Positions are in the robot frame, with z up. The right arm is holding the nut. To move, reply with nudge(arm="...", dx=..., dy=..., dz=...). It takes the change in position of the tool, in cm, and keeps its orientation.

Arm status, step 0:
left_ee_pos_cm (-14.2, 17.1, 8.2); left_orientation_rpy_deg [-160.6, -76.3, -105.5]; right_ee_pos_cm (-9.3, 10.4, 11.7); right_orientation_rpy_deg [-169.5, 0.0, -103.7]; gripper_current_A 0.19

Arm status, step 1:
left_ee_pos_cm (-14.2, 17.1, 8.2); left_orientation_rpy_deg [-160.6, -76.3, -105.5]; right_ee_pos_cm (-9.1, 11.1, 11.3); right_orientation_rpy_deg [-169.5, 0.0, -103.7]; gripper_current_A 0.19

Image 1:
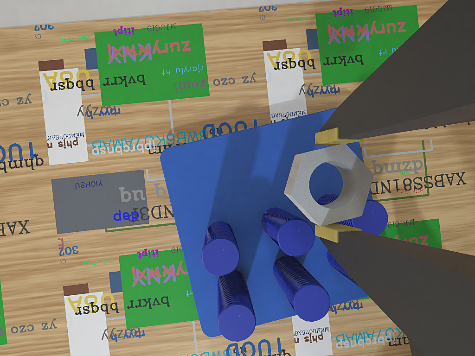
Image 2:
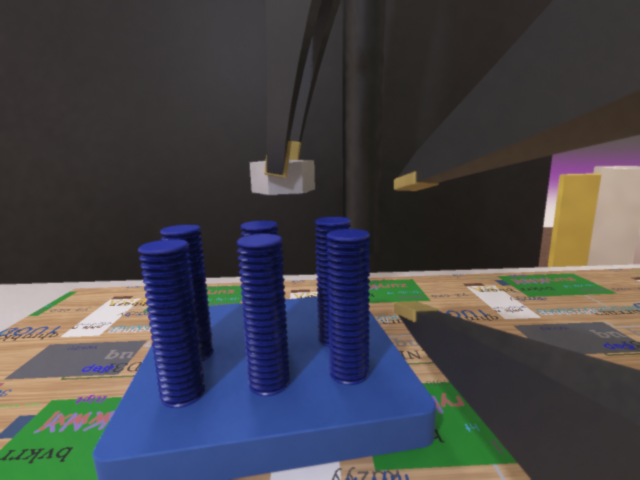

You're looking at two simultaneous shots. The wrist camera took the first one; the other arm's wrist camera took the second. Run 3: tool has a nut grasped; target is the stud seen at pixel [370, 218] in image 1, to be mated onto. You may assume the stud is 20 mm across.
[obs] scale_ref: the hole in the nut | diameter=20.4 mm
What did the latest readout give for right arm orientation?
[-169.5, 0.0, -103.7]
